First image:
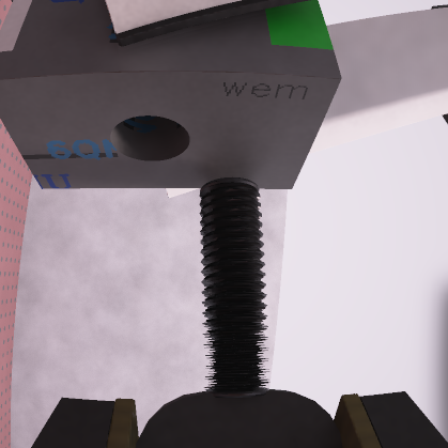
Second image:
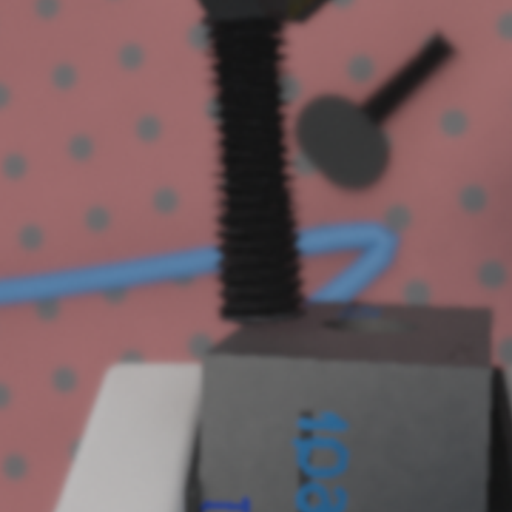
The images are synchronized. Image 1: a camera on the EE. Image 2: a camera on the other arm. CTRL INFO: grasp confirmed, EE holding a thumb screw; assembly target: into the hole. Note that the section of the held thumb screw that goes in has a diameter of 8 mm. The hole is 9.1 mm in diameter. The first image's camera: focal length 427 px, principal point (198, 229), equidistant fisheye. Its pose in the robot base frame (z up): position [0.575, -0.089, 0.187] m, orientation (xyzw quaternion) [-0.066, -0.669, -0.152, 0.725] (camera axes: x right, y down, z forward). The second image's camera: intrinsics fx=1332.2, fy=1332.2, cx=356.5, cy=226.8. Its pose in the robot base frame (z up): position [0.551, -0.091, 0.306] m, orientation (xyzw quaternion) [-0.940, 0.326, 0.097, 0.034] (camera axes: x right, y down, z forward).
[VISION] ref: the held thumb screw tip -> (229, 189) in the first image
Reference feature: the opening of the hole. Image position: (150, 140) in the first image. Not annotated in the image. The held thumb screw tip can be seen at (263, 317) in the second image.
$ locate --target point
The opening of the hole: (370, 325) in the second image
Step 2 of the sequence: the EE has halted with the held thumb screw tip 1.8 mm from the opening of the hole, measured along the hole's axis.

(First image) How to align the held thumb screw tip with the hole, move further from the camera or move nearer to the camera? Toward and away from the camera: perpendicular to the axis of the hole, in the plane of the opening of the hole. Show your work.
The first image: tip at (229, 189), hole at (150, 140)
The second image: tip at (263, 317), hole at (370, 325)
Let g be the gap along the axis, d the offset away from the first image's camera, and s the offset to the right in the first image
s ≈ 9.6 mm
In the first image it looks 5.7 mm out along the axis: 0.82 g + 0.57 d - 0.07 s = 5.7
In the second image it looks -9.3 mm across the axis (right is positive): -1.0 d - 0.07 s = -9.3
Solving: g = 1.8 mm, d = 8.6 mm
Final answer: nearer
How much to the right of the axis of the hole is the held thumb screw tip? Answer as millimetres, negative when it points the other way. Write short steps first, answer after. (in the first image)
Tip at (229, 189), hole at (150, 140)
Gap along the axis ≈ 1.8 mm
Pushed straight in, it lands at (228, 177)
Its miss has a component of 78.7 px to the right
Scale that way ≈ 8.16 px/mm
Offset = 78.7 / 8.16 = 9.6 mm
Final answer: 9.6
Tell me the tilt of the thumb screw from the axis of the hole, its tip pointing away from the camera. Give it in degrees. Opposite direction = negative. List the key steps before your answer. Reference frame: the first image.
If it were straight, the thumb screw would be seen about 62° from end-on
It's seen about 67° from end-on
Its tail end leans 67 - 62 = 5° further from the camera, so its tip points nearer to the camera
Final answer: -5
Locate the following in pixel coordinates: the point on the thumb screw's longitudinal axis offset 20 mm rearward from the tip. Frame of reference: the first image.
(236, 345)
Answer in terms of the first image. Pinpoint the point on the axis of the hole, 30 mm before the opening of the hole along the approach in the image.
(140, 420)
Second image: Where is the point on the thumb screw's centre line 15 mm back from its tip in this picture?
(252, 143)
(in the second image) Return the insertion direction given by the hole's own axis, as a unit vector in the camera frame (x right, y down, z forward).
[-0.03, 1.00, 0.08]
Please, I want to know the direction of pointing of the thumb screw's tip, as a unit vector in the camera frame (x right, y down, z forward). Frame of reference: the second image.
[0.05, 1.00, 0.08]
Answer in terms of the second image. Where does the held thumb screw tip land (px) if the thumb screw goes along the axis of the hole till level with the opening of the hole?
(262, 337)
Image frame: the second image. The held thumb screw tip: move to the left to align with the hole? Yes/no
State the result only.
no
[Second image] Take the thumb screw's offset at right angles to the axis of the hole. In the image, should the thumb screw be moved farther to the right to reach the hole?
Yes
